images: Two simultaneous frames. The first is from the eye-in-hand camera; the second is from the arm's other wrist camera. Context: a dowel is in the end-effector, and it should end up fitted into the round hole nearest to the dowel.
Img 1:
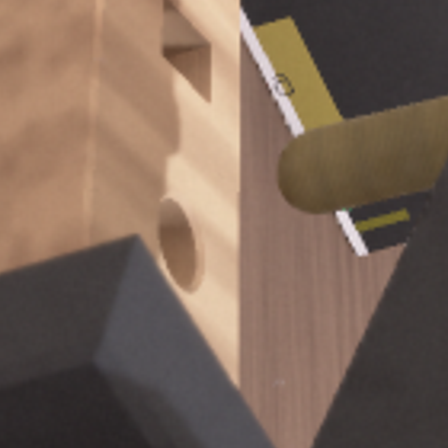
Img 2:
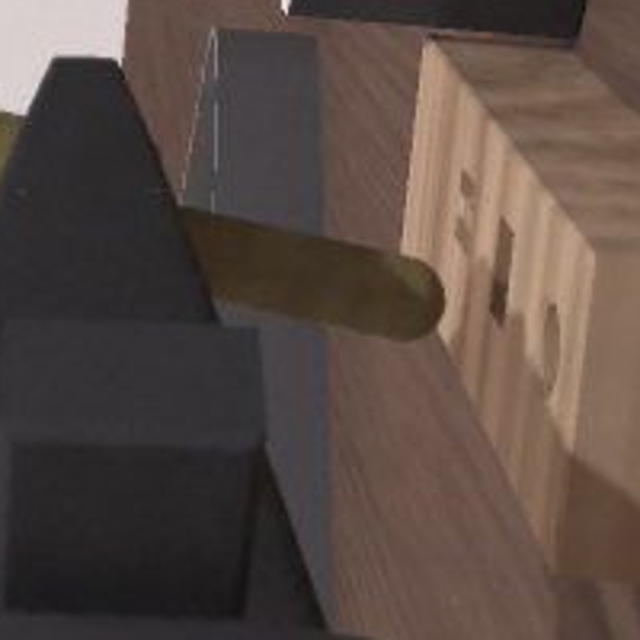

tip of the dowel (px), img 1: (278, 181)
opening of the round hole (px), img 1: (182, 241)
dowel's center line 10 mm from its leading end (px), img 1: (393, 153)
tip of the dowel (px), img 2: (443, 307)
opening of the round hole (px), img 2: (546, 346)
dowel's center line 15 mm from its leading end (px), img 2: (271, 269)
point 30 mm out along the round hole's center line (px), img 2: (188, 317)
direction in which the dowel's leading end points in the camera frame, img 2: [0.98, 0.22, 0.01]
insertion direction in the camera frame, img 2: [1.00, 0.09, 0.03]
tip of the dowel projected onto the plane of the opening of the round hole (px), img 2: (538, 315)
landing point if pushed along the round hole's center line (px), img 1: (190, 205)

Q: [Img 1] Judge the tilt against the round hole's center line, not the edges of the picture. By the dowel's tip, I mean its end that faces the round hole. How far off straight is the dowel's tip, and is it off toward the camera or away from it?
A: 7.5°, toward the camera

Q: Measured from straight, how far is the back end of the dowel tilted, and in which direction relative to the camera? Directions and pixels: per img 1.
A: 7.5°, away from the camera

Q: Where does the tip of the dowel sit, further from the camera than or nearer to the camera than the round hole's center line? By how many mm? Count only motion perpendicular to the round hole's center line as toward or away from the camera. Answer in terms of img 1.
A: 3 mm further

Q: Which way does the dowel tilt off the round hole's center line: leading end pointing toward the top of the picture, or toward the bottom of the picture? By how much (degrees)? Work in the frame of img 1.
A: 1.8° up

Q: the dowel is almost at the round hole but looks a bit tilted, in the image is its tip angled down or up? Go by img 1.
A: its tip is angled up.

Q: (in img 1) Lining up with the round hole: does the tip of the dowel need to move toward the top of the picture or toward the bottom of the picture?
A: down

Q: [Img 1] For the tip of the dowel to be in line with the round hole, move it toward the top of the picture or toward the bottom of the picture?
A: down

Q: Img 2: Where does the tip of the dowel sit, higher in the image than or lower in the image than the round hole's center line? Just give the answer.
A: higher
